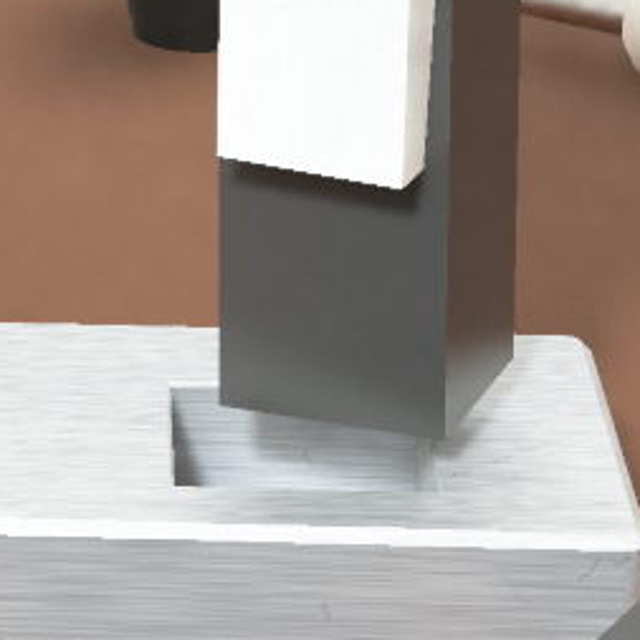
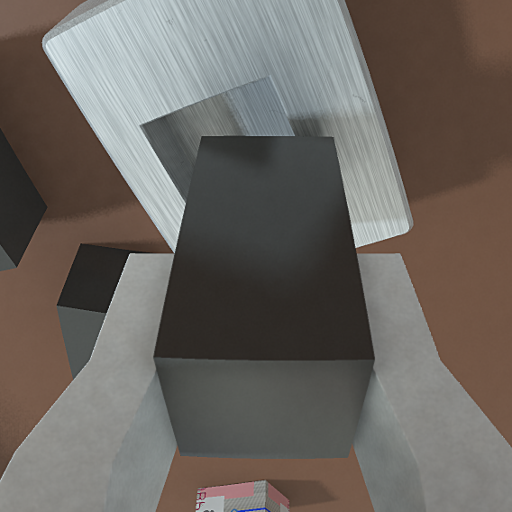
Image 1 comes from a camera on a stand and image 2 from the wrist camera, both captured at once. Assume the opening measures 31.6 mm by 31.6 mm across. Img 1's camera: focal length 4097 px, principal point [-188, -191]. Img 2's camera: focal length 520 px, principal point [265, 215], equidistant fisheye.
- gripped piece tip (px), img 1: [367, 381]
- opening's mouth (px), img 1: [300, 435]
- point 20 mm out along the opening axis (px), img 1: [304, 284]
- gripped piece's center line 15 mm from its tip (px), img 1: [369, 268]
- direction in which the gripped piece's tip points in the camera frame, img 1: [0.02, 0.97, 0.25]
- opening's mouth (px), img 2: [231, 157]
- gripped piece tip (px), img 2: [267, 190]
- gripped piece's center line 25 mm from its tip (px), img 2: [266, 263]
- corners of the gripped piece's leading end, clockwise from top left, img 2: [201, 135], [333, 136], [324, 238], [209, 237]
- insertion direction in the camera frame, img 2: [0.01, -0.62, 0.78]
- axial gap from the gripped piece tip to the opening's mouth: 5 mm
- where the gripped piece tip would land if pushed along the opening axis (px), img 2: [267, 178]
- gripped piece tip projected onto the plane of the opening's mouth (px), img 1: [366, 418]
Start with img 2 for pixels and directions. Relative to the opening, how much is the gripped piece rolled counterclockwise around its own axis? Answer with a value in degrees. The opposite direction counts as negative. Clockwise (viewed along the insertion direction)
-22
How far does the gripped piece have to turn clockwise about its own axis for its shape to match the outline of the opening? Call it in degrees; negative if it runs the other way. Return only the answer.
-22
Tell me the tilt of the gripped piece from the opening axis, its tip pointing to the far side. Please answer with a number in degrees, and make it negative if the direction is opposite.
1
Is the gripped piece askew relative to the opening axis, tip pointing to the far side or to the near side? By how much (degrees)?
1 deg to the far side
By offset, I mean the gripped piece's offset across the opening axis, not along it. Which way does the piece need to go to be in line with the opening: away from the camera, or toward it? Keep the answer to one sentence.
It needs to go toward the camera.
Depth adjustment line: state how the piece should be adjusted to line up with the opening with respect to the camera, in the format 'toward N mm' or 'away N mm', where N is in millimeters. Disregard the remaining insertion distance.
toward 5 mm
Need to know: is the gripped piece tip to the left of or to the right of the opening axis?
right
